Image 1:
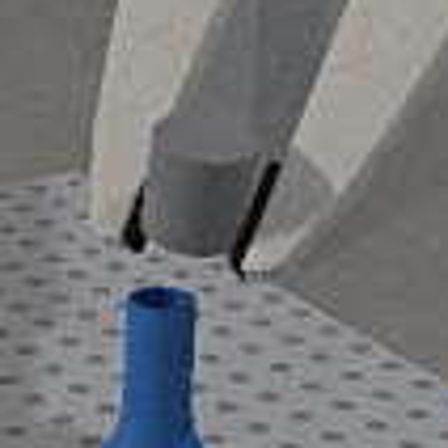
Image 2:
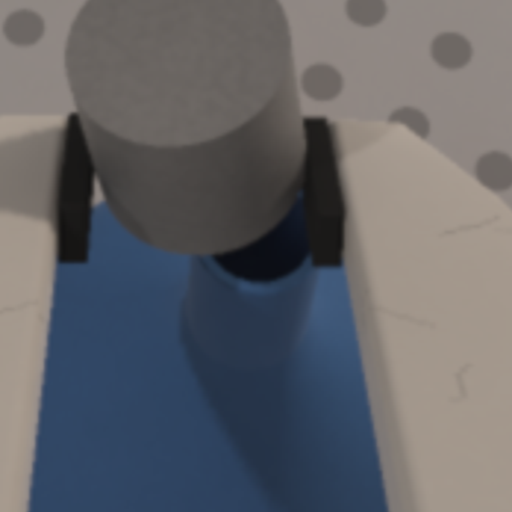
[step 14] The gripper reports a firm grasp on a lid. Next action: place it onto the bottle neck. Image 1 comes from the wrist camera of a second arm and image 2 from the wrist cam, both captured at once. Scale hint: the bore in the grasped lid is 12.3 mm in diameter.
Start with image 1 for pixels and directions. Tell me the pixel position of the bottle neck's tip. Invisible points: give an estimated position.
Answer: (161, 298)
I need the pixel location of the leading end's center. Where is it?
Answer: (192, 230)
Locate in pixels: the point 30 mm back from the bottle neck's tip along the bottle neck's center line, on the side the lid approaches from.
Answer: (169, 110)
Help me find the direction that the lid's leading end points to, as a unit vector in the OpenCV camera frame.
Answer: [-0.14, 0.78, 0.60]
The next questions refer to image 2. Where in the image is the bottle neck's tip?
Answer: (259, 230)
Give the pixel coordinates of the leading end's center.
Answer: (202, 163)
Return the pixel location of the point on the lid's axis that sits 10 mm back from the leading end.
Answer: (187, 92)
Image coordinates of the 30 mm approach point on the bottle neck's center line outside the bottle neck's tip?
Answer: (281, 62)
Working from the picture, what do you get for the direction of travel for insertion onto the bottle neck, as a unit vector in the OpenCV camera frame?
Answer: [0.00, 0.46, 0.89]
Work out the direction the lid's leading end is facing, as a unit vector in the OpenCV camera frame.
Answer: [0.13, 0.56, 0.82]
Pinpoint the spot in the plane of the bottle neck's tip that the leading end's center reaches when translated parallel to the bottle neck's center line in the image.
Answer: (198, 226)
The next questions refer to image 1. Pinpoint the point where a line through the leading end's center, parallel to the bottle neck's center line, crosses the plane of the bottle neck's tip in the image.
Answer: (189, 306)
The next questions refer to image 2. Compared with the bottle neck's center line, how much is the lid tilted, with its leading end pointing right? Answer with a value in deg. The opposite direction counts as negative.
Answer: 9
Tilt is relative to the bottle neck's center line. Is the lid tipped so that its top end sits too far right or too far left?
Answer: left
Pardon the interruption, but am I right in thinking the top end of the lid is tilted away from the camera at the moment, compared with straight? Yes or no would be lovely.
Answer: Yes
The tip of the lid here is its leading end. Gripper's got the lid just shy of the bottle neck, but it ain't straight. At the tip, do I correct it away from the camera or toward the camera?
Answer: Away
